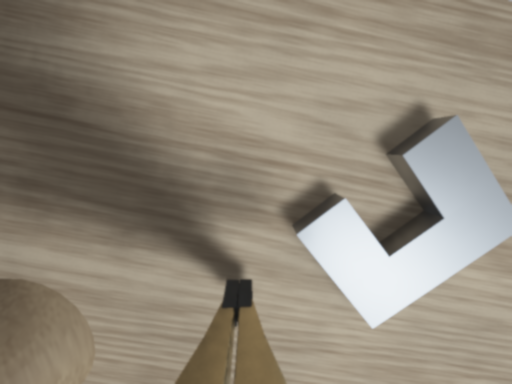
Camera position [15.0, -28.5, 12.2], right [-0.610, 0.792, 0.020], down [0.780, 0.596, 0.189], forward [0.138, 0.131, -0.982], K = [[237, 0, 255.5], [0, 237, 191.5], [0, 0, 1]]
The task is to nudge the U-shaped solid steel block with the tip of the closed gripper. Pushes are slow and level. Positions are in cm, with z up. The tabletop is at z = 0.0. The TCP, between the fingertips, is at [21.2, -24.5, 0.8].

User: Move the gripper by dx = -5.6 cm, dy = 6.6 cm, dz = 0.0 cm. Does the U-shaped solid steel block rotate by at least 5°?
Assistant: Yes
